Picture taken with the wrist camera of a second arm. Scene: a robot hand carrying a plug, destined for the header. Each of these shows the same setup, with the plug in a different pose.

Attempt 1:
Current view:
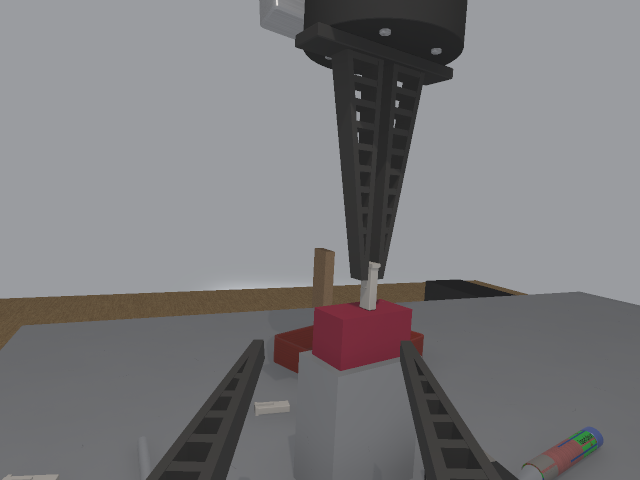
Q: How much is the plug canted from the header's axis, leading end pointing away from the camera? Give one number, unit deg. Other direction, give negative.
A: 0.0
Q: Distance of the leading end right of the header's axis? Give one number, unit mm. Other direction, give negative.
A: 0.0
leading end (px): (367,308)
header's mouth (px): (367,308)
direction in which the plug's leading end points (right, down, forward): [-0.05, 0.99, 0.10]

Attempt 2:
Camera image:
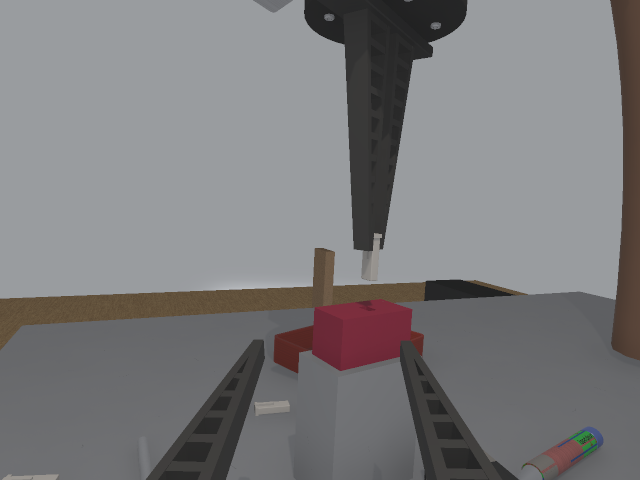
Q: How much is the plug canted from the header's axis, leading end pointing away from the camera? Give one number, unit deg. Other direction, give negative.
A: 0.0
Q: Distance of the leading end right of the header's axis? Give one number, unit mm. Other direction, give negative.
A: -0.1
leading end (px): (369,279)
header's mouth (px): (367,308)
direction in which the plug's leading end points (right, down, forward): [-0.05, 0.99, 0.10]

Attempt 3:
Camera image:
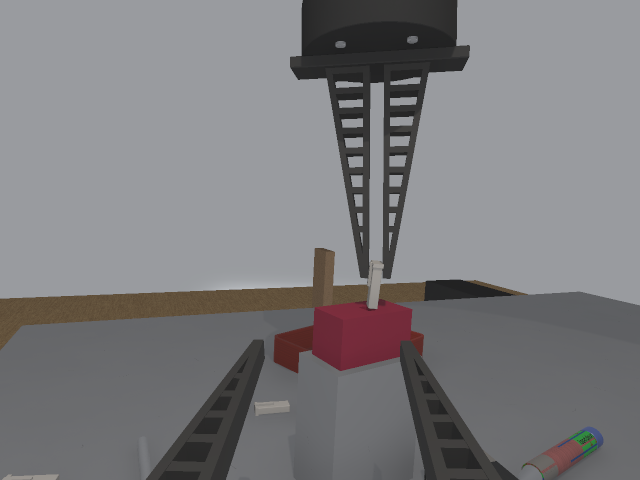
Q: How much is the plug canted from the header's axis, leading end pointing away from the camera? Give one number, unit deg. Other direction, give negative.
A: 2.7
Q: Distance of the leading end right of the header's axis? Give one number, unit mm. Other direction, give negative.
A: 2.2
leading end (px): (371,306)
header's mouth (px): (367,308)
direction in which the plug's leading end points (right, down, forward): [-0.10, 0.98, 0.15]

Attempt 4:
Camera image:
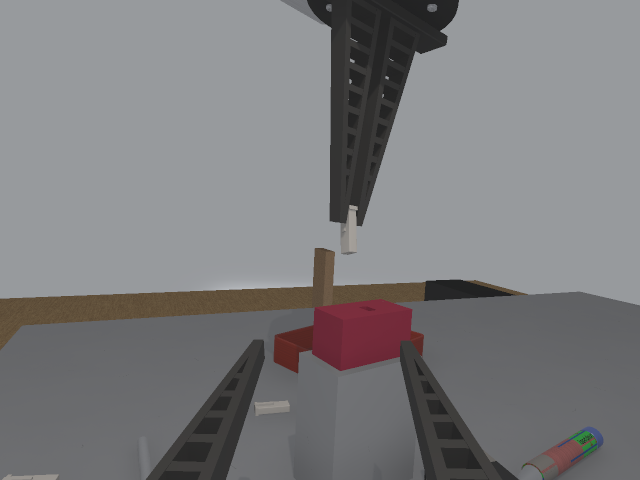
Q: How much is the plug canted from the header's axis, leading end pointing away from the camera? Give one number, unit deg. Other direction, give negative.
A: -17.0
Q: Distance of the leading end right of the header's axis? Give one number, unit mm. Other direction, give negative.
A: -11.6
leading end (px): (348,253)
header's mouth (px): (367,308)
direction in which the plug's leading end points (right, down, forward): [0.00, 0.98, -0.20]

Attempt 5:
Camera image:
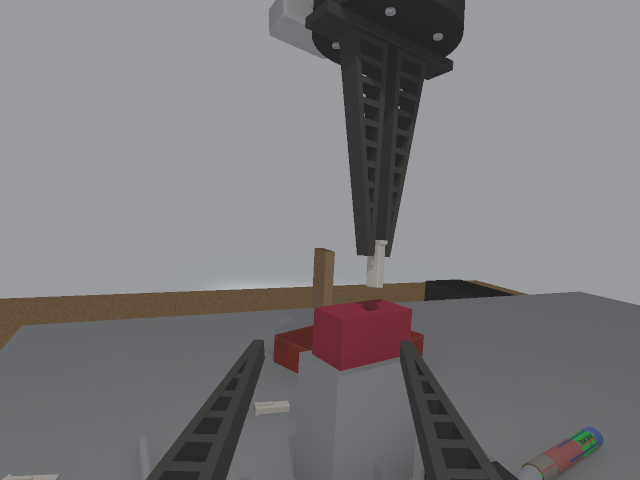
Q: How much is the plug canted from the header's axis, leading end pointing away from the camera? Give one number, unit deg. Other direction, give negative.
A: -7.5
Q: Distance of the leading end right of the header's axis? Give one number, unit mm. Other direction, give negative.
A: 2.9
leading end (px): (374,287)
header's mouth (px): (367,308)
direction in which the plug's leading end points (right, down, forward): [-0.06, 1.00, -0.03]

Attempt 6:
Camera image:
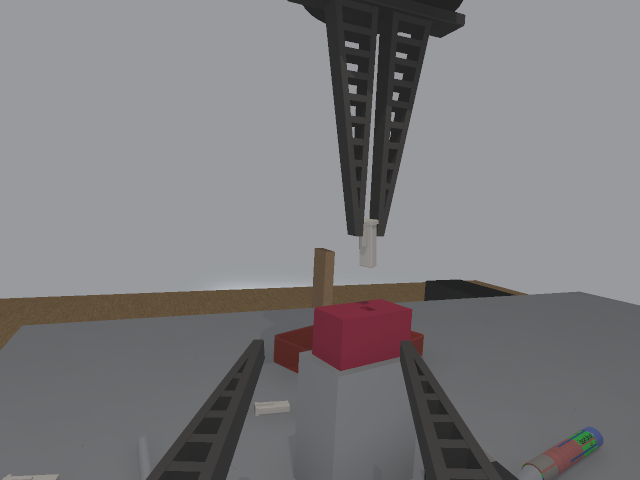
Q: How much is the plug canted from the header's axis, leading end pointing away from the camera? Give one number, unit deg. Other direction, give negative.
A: 8.7
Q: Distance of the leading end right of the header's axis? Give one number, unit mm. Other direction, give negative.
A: -1.2
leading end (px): (367,265)
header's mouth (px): (367,308)
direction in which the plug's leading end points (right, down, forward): [0.03, 0.97, 0.24]

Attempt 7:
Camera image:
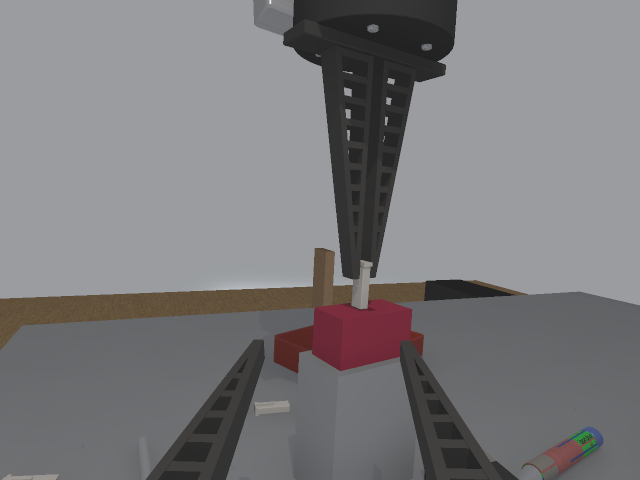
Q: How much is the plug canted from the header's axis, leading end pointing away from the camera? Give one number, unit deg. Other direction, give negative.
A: -0.2
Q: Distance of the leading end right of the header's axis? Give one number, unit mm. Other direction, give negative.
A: -4.4
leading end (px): (359,307)
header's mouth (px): (367,308)
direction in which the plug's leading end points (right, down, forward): [-0.06, 0.99, 0.09]
